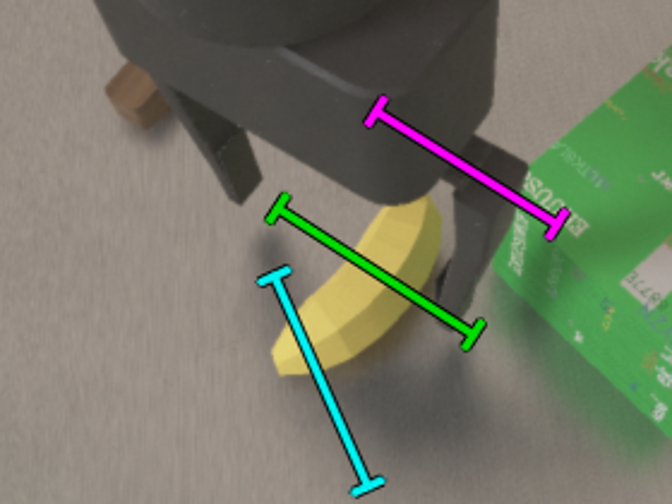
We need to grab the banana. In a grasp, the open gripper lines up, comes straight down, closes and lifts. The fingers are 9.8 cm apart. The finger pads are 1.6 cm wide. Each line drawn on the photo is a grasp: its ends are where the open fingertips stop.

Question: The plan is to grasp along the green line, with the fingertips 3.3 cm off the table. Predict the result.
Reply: The fingers miss it, and close on air.
